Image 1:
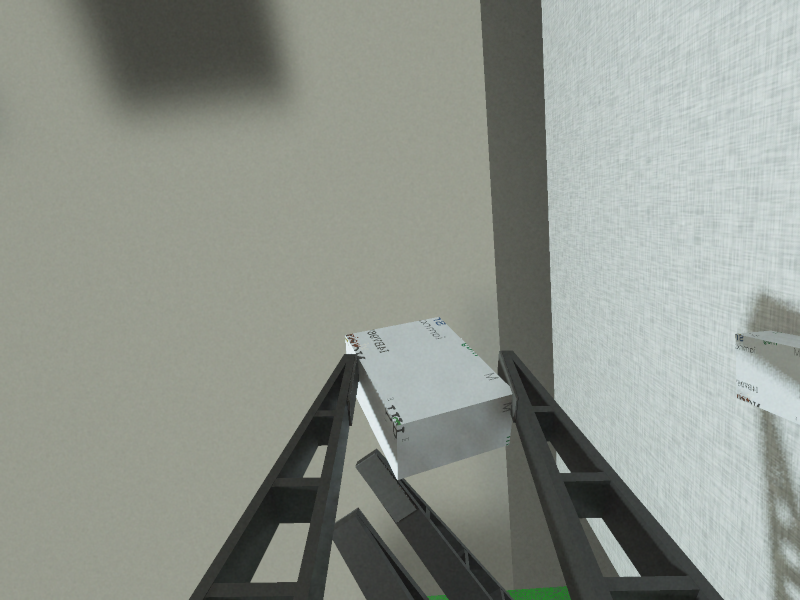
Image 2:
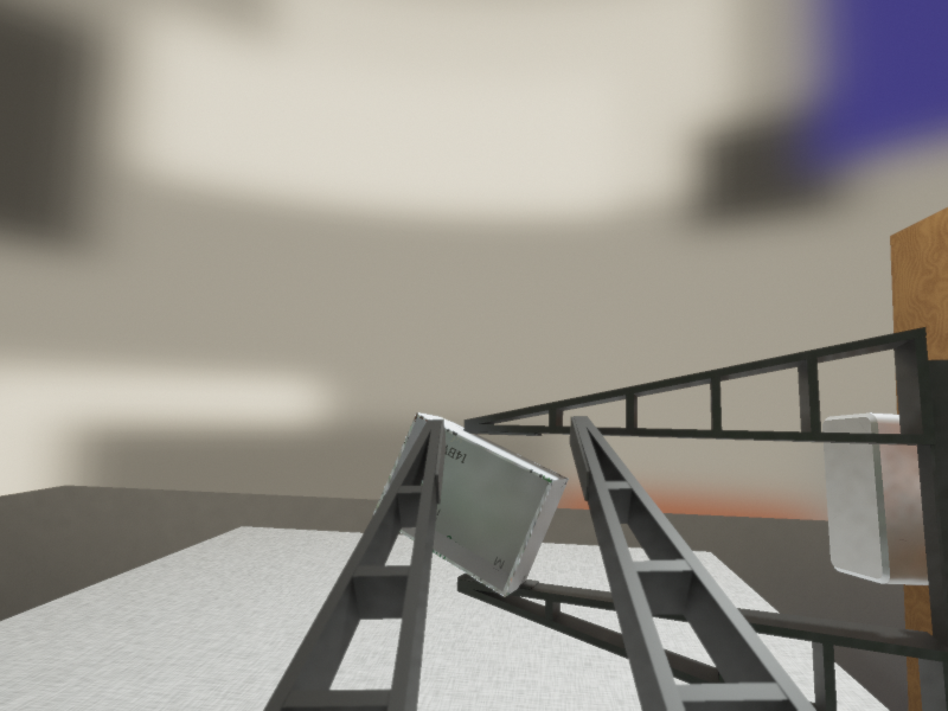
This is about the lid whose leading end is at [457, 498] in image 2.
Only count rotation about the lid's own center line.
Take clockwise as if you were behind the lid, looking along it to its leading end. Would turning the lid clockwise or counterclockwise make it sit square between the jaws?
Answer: clockwise

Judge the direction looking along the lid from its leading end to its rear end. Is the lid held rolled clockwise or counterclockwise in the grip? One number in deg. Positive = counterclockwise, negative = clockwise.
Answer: -22

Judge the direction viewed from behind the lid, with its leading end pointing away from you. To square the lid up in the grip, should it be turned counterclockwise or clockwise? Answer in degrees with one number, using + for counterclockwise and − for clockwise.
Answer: -22
